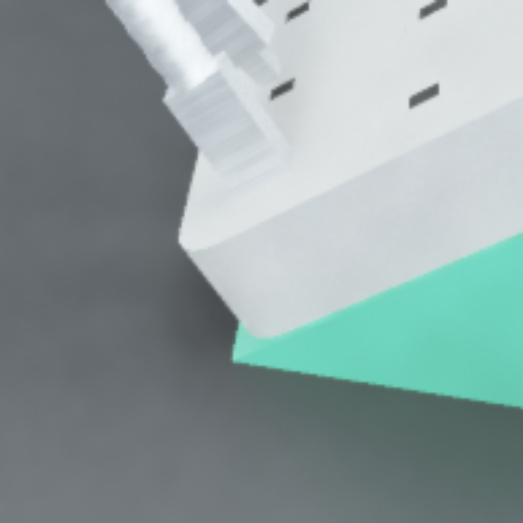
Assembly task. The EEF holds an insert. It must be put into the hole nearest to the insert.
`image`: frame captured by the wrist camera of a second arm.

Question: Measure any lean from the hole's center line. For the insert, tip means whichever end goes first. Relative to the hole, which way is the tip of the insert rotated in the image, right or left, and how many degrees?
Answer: Right, 7 degrees

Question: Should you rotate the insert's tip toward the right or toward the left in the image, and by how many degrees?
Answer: Toward the left, 7°

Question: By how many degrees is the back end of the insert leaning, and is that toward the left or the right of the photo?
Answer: 7°, toward the left.
